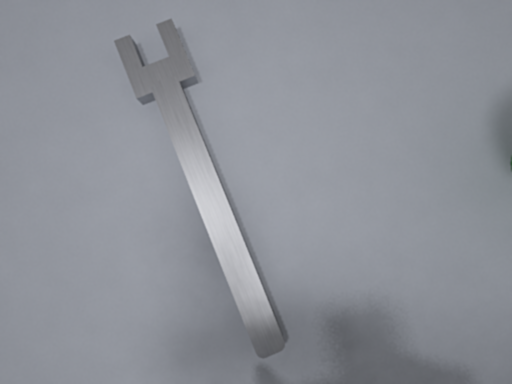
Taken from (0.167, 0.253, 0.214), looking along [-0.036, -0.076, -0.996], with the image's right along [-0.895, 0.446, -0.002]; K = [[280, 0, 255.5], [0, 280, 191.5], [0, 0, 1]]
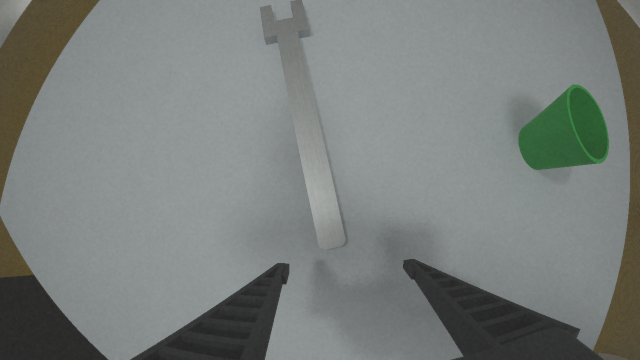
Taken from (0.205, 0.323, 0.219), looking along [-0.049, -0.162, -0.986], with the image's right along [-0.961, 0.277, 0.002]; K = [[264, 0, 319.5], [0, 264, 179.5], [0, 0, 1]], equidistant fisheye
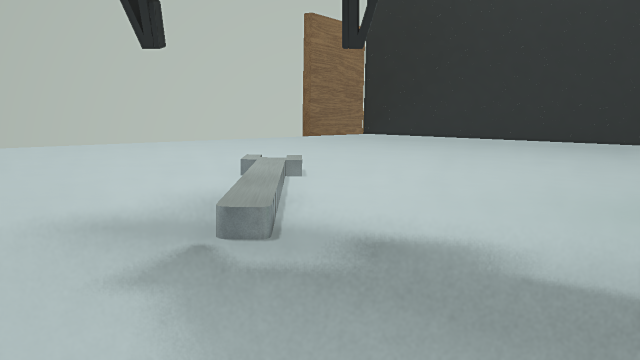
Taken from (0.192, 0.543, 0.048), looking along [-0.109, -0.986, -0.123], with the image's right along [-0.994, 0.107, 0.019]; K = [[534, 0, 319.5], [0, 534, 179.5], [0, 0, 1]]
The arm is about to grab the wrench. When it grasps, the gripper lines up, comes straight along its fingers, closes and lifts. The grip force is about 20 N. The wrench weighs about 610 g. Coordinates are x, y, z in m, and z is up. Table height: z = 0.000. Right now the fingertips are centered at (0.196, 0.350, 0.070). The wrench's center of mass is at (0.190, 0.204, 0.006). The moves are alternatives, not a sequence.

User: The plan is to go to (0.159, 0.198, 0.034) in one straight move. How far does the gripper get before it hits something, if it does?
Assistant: All the way

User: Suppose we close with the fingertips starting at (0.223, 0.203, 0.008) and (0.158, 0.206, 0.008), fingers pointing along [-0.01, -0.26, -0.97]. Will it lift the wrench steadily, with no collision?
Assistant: Yes.

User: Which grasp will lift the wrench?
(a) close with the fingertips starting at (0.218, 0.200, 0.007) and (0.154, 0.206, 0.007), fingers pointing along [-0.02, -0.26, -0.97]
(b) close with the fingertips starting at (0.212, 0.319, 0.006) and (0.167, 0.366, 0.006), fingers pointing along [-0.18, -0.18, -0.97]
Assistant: (a)

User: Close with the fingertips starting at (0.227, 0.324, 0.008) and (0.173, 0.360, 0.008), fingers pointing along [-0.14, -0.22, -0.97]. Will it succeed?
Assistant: No.

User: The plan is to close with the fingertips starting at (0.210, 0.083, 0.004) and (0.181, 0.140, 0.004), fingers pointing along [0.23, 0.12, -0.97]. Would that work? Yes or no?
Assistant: No

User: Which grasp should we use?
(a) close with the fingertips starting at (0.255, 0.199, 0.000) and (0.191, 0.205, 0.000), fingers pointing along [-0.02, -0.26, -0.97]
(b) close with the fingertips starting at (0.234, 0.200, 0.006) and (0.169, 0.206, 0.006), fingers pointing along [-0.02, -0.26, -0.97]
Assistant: (b)

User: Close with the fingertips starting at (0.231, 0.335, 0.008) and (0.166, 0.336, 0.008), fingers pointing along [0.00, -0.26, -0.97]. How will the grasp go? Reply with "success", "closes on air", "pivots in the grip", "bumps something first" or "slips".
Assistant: pivots in the grip

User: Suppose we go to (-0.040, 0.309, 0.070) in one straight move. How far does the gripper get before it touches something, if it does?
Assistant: About 0.172 m

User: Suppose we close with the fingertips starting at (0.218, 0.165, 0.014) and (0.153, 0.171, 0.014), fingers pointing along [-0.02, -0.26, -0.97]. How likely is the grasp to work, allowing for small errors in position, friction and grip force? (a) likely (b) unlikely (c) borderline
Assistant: c

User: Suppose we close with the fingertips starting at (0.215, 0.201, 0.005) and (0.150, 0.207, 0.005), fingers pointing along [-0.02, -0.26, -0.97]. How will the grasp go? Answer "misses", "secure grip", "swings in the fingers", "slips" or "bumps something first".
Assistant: secure grip

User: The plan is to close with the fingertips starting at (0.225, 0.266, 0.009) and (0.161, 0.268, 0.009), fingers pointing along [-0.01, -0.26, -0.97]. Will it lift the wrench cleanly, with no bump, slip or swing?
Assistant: No.

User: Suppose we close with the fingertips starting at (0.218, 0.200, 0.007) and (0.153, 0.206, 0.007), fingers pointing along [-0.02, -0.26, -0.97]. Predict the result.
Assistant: It's held firmly, and lifts cleanly.

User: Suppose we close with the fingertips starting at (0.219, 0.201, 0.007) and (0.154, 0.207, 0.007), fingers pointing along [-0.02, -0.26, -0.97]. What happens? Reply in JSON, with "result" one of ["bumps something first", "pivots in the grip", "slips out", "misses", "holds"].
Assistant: {"result": "holds"}

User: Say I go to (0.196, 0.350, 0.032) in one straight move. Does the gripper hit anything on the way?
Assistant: No
